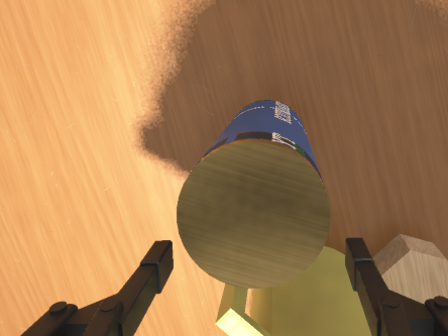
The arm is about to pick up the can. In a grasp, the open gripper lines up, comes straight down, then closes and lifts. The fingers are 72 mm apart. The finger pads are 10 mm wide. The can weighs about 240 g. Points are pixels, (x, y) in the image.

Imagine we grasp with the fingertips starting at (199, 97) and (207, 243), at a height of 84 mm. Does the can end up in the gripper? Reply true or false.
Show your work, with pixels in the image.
Way in: clear.
The fingers overlap it by 50 mm from their tips.
They meet a corner or a slope.
That's too steep for friction to hold.
Answer: false
